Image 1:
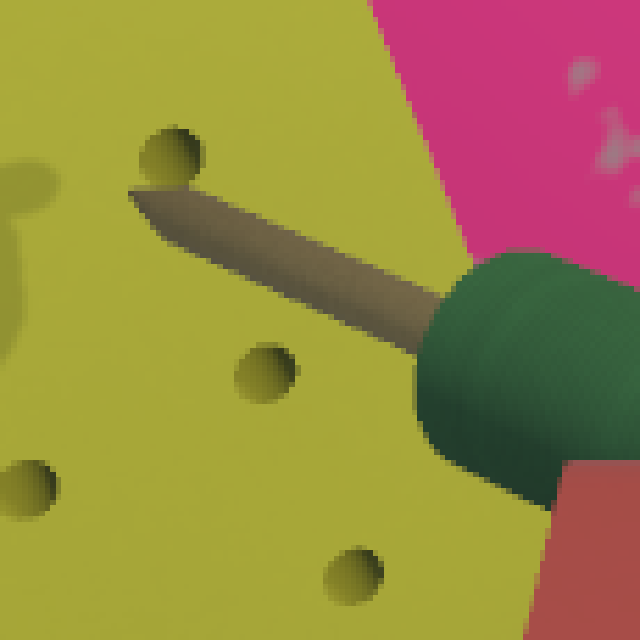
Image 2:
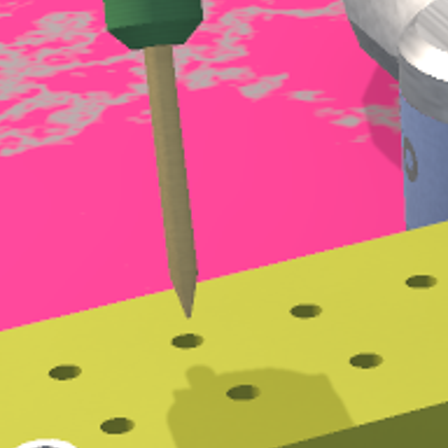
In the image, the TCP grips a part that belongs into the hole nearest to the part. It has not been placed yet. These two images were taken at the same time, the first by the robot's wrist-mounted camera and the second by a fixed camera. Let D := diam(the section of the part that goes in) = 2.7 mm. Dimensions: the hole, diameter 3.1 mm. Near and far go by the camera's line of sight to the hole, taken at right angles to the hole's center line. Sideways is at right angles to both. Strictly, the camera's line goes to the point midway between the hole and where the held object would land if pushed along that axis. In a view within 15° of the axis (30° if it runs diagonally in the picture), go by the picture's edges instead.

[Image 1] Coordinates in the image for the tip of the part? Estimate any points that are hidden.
(131, 193)
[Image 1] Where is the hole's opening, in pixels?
(171, 158)
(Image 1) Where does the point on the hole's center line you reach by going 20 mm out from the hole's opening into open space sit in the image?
(257, 317)
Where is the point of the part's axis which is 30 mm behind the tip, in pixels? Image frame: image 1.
(546, 378)
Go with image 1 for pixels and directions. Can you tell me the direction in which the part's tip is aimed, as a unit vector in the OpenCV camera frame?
[-0.72, -0.16, 0.68]
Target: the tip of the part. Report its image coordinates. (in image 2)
(188, 317)
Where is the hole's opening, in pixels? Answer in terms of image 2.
(187, 341)
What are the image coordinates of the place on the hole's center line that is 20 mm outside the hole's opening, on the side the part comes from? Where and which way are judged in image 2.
(173, 143)
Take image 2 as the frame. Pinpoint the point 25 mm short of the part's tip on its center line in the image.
(157, 50)
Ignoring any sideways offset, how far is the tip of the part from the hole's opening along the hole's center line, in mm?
3.5 mm
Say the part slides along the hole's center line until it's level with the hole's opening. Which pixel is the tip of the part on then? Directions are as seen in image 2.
(191, 352)
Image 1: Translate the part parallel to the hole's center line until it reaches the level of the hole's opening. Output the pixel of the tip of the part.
(119, 168)
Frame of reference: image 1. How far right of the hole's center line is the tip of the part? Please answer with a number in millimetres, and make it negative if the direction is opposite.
-2.3
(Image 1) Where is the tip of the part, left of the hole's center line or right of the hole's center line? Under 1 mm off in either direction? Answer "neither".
left
